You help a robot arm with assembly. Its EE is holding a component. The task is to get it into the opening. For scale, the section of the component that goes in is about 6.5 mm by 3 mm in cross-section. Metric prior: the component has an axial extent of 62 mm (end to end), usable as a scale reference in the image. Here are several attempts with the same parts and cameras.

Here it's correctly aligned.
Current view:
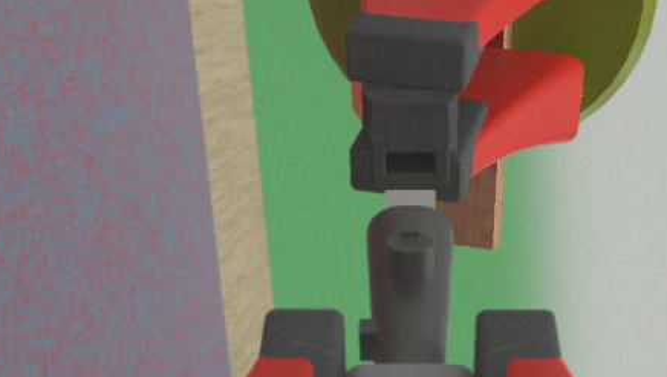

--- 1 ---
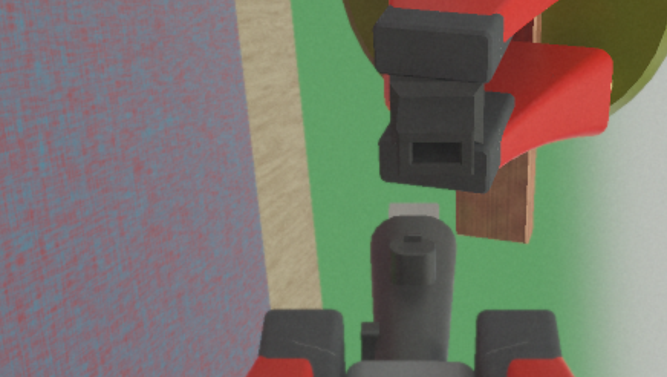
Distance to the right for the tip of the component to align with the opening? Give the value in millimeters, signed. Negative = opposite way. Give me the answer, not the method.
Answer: 2.6
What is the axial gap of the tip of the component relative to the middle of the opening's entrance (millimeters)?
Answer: 13.1

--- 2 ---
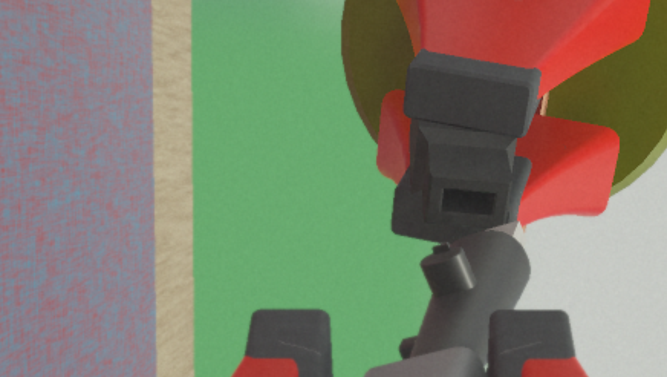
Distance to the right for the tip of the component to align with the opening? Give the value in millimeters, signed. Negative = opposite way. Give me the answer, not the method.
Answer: -3.7
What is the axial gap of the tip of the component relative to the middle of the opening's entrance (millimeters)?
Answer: 1.6

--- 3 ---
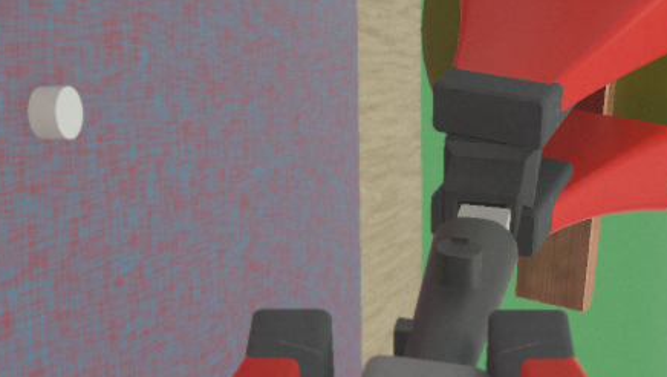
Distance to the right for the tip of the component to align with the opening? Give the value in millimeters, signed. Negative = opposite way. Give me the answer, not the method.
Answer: -0.9
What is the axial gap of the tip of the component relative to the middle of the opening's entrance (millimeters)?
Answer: 11.3

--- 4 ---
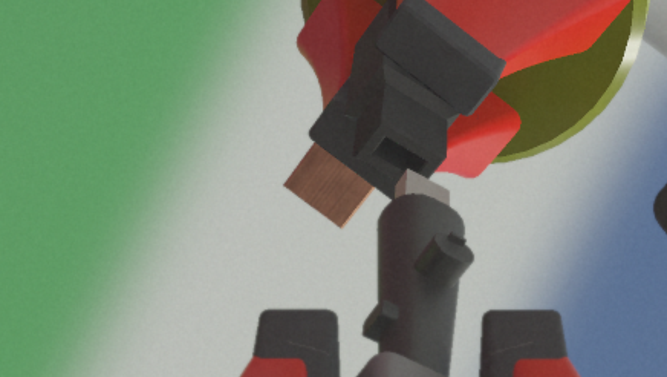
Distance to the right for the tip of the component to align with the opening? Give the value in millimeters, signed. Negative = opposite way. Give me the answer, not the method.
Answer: -3.4
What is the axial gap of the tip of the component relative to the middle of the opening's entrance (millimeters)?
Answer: 10.7

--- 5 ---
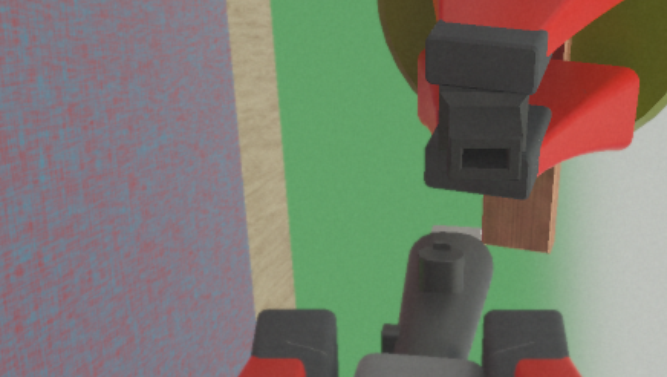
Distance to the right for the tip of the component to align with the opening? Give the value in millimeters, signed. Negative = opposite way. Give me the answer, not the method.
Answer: 4.3
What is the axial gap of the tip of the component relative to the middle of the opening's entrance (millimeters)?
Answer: 21.9

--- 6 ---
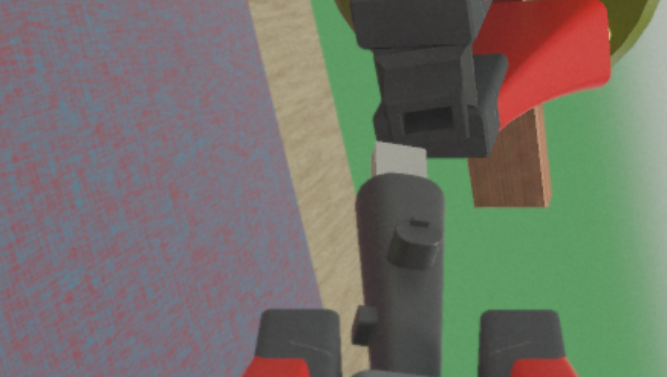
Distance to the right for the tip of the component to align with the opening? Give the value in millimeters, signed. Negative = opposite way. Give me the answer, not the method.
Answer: 3.8
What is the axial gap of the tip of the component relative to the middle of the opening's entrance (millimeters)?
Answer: 13.1
